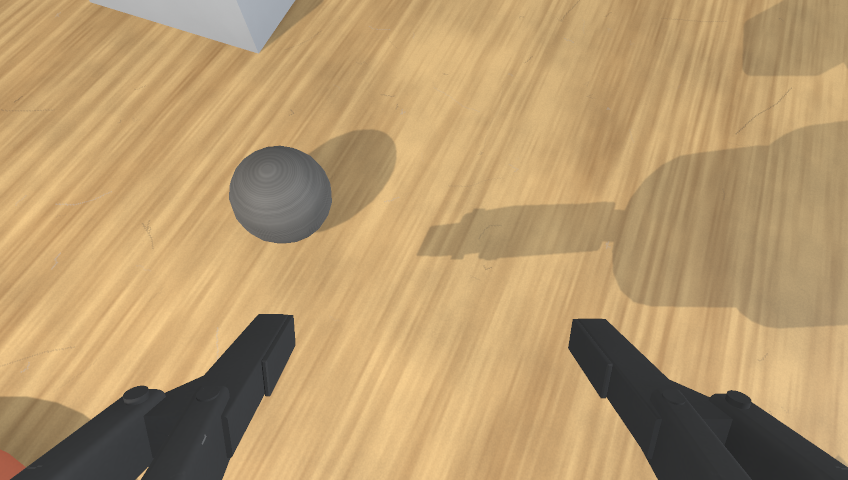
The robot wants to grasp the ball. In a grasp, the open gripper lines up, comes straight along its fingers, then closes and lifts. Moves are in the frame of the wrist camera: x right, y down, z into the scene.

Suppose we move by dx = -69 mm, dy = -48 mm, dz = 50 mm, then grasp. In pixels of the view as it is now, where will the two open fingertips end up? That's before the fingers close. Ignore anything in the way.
(175, 196) and (377, 201)

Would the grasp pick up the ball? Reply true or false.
true
